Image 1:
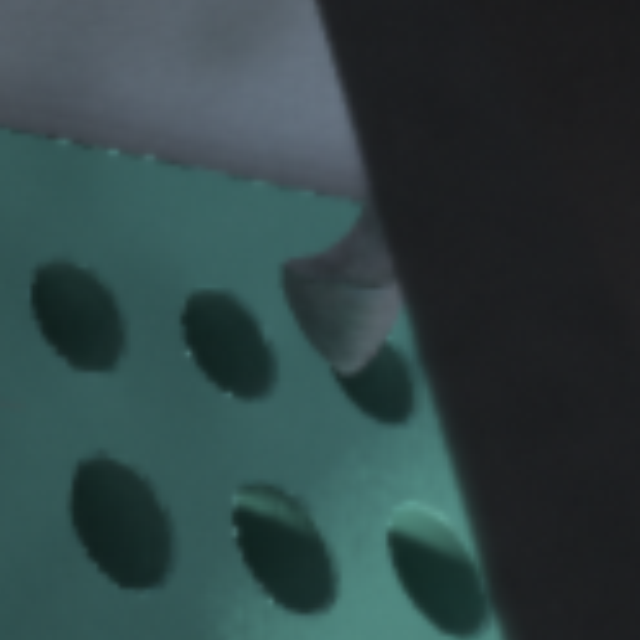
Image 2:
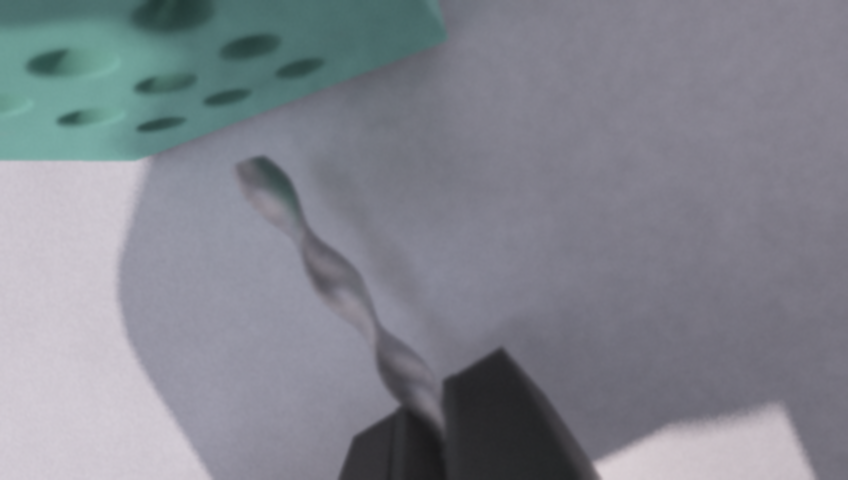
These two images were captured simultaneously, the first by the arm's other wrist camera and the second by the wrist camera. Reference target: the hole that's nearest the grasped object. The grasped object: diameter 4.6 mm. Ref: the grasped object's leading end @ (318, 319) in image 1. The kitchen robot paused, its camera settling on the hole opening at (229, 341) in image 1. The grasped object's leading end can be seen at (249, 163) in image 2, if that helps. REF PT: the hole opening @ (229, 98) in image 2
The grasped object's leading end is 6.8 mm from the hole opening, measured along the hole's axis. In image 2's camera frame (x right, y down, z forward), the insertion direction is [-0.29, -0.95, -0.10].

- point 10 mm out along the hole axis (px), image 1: (365, 261)
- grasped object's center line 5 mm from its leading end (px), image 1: (355, 271)
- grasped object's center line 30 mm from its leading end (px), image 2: (429, 407)
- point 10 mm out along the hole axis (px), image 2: (261, 194)
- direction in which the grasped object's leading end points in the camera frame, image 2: [-0.59, -0.81, -0.02]
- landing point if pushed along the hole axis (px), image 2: (226, 94)
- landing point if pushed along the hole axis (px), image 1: (226, 372)
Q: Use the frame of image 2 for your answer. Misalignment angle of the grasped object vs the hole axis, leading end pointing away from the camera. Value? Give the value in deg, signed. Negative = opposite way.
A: 10
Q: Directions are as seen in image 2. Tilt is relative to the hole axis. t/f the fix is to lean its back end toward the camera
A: false
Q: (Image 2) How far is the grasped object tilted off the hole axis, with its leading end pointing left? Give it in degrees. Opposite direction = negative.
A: 17
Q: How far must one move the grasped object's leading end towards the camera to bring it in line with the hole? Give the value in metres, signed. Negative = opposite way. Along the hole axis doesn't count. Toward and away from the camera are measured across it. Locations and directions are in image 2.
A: -0.0016
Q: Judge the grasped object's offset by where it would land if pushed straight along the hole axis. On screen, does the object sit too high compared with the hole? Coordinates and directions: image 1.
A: No
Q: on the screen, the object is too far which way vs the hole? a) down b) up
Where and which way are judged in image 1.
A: a
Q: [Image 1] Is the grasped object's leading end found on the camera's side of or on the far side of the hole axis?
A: camera's side
